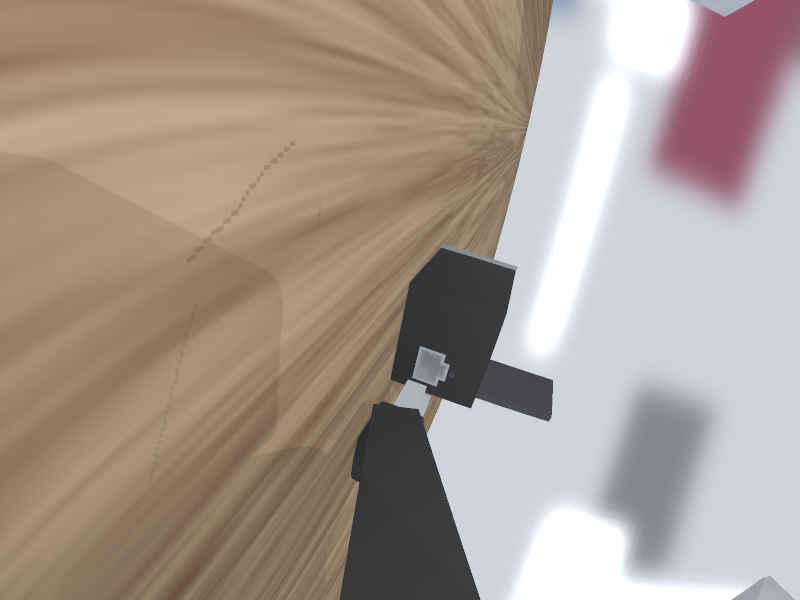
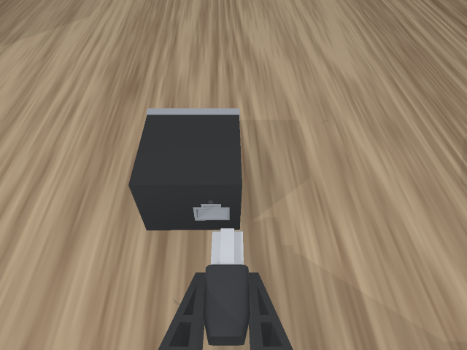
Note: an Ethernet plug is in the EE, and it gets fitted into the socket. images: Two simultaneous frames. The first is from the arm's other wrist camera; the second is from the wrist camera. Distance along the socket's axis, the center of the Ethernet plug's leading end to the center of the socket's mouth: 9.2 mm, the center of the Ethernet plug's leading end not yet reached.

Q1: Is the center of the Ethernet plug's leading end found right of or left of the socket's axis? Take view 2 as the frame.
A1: Right

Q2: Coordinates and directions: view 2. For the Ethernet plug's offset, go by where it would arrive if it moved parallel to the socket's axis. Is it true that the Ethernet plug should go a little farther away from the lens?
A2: No

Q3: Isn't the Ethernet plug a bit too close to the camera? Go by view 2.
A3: No

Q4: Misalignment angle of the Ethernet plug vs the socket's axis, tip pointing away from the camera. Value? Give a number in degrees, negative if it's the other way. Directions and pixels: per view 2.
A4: +0.4
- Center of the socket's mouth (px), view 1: (428, 366)
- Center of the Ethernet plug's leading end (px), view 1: (414, 395)
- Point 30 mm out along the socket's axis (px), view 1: (398, 423)
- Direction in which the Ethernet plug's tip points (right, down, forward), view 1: [0.34, -0.39, 0.86]
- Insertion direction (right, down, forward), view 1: [0.35, -0.40, 0.85]
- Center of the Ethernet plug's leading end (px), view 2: (227, 235)
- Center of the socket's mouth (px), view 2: (211, 214)
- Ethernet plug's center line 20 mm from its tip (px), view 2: (227, 286)
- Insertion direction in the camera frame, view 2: [-0.02, -0.76, 0.65]
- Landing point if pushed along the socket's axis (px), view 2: (227, 215)
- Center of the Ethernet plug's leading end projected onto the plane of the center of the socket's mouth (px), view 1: (422, 379)
